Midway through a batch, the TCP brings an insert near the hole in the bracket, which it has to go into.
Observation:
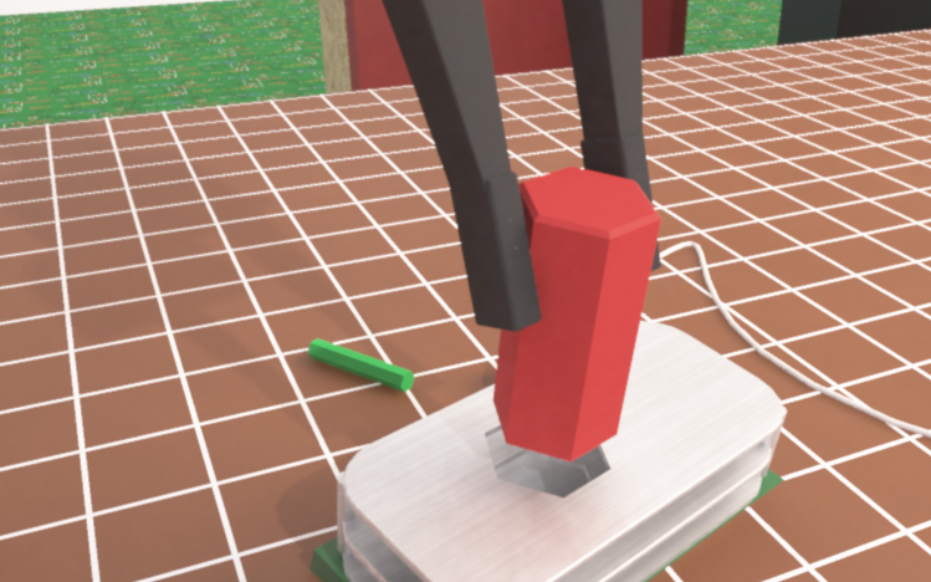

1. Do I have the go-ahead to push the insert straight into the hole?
Yes. It's lined up and straight, so guide it straight in.
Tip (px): (553, 421)
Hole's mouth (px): (547, 450)
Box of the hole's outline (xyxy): [486, 410, 608, 495]
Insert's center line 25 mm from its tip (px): (566, 341)
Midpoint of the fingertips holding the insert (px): (572, 294)
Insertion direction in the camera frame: [-0.11, 0.83, 0.54]
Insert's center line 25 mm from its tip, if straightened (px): (566, 341)
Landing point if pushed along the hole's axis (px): (548, 452)
